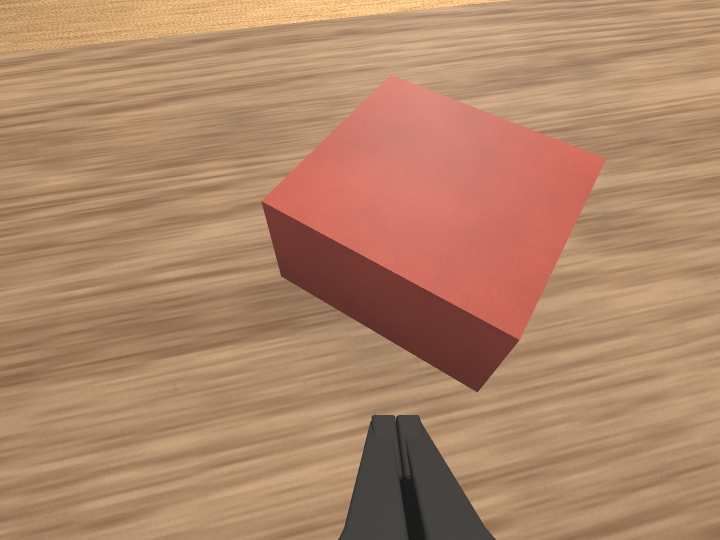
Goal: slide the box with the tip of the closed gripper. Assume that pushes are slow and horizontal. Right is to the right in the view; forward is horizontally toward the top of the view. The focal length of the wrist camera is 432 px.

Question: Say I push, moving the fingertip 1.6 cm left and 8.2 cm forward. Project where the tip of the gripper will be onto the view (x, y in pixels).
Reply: (337, 194)

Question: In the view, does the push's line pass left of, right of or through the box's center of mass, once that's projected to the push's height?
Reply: Left of it

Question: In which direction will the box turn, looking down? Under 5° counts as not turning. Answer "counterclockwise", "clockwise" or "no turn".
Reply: clockwise
